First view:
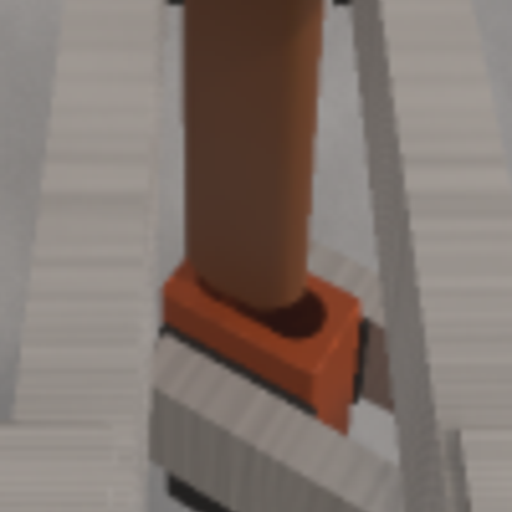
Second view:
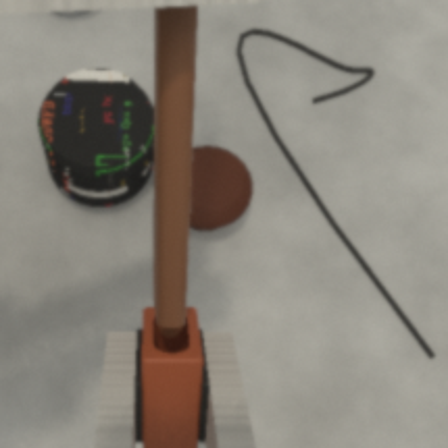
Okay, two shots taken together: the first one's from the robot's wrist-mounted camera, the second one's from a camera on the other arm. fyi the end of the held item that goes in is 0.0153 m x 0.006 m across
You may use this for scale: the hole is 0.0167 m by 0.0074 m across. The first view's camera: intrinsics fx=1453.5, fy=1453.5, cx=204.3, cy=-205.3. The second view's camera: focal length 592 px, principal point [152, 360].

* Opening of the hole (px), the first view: [260, 294]
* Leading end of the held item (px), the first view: [244, 288]
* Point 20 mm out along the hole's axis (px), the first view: [265, 180]
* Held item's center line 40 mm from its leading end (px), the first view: [250, 42]
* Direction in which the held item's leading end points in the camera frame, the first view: [0.00, 0.82, 0.57]
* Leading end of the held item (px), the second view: [168, 325]
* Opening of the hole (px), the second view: [171, 331]
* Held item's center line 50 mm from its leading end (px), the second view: [174, 63]
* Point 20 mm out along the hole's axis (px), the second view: [173, 241]
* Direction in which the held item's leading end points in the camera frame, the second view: [0.00, 0.83, 0.56]
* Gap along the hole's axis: 0.2 mm
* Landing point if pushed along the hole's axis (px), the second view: [168, 326]
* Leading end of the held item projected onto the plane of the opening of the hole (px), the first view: [243, 288]

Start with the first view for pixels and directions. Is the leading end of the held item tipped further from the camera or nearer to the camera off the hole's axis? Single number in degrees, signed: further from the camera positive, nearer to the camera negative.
-0.1

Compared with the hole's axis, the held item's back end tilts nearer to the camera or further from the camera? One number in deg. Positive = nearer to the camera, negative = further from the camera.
-0.1

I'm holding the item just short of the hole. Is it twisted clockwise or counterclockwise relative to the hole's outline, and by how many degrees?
Counterclockwise, 3.4 degrees.

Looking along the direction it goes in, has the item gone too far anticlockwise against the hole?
Yes

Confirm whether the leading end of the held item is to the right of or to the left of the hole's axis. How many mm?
Left, 2.0 mm

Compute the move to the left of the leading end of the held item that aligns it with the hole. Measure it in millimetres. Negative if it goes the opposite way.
-2.0
